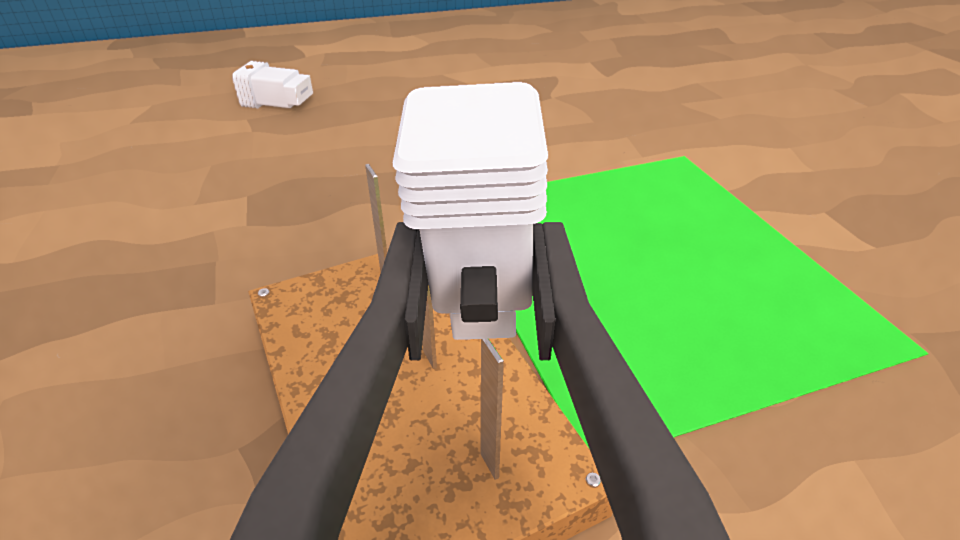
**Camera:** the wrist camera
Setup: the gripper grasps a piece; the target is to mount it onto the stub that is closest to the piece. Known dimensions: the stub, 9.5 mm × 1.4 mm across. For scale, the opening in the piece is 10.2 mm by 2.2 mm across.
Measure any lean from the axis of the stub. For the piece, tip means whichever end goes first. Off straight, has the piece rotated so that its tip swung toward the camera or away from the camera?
Away from the camera

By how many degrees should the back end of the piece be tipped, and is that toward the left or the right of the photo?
3°, toward the right.

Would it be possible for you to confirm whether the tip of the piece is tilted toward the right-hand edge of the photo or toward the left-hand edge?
It is tilted toward the right-hand edge.

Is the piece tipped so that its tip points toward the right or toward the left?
Its tip points toward the right.

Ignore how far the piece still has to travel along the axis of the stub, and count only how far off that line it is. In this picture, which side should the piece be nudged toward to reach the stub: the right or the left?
It should be nudged toward the right.

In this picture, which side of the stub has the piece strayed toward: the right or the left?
It has strayed toward the left.

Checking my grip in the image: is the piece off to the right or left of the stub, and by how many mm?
Left, 2.0 mm

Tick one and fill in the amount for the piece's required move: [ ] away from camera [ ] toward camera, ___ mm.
Away from camera, 2.6 mm

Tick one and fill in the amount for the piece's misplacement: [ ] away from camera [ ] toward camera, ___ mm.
Toward camera, 2.6 mm

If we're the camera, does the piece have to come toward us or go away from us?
away from us

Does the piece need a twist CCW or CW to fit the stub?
It needs a 26° twist CCW.
